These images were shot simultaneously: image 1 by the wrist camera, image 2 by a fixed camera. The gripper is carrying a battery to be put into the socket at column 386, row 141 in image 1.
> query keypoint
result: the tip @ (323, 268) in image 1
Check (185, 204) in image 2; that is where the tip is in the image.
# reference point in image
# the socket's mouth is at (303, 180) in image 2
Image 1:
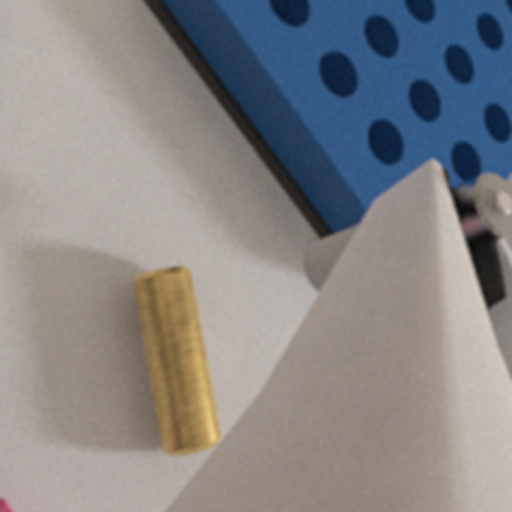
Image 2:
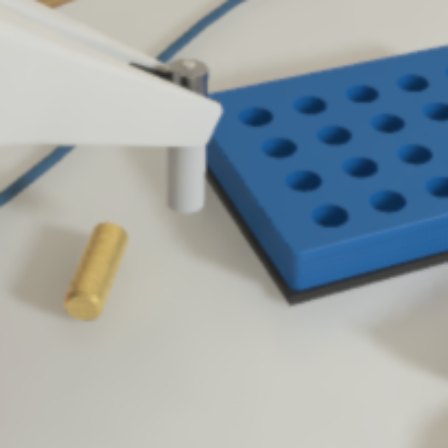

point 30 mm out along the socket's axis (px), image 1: (484, 102)
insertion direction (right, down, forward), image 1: [-0.64, 0.24, 0.73]
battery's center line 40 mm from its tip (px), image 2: (188, 79)
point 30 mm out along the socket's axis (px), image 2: (305, 97)
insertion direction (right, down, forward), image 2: [-0.07, 0.78, 0.62]
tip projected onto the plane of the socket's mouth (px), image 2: (186, 222)
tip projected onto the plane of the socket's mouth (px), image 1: (303, 273)
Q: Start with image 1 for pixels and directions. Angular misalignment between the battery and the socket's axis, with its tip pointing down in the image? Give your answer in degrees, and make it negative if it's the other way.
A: 4
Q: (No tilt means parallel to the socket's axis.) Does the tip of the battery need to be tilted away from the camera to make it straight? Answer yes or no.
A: yes
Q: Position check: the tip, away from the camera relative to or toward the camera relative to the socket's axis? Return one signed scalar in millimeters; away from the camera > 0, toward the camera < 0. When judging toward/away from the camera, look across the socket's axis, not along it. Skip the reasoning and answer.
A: -34
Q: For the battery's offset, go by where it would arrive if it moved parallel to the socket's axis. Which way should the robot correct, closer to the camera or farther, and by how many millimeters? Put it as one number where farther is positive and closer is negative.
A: +34 mm
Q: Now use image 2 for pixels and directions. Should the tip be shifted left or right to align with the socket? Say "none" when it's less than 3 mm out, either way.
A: right
